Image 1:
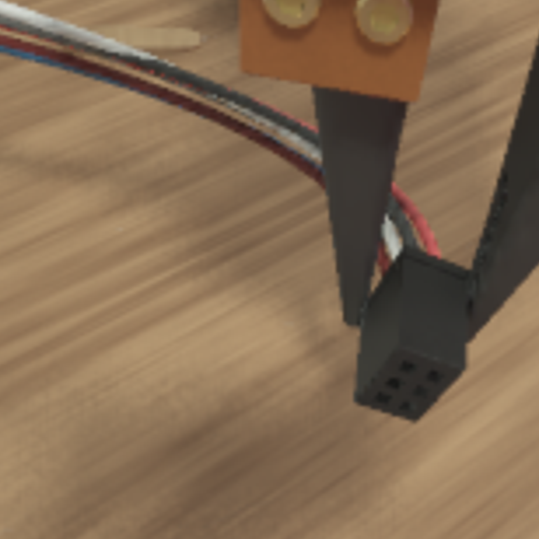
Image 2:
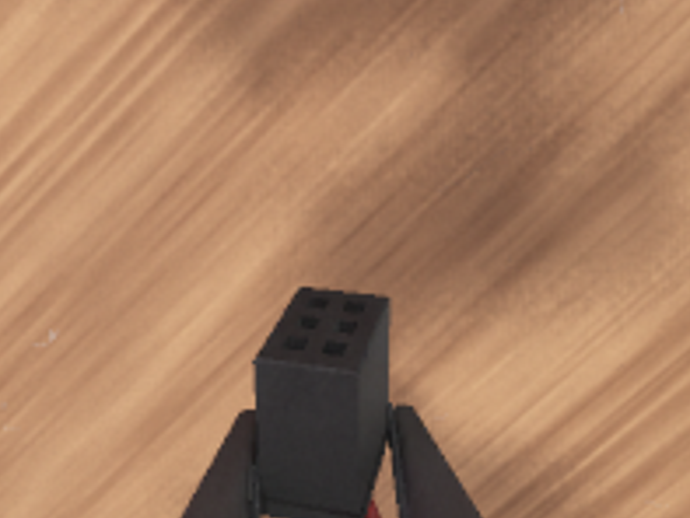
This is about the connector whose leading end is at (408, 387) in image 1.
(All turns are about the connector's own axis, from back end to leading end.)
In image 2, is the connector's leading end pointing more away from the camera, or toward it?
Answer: toward
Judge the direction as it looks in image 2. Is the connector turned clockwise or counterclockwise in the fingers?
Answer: clockwise
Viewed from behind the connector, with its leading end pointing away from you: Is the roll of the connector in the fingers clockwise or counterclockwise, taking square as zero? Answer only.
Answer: counterclockwise
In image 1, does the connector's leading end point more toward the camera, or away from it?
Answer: toward
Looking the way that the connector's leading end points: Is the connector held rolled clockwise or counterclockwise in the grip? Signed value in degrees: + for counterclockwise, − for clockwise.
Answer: 16
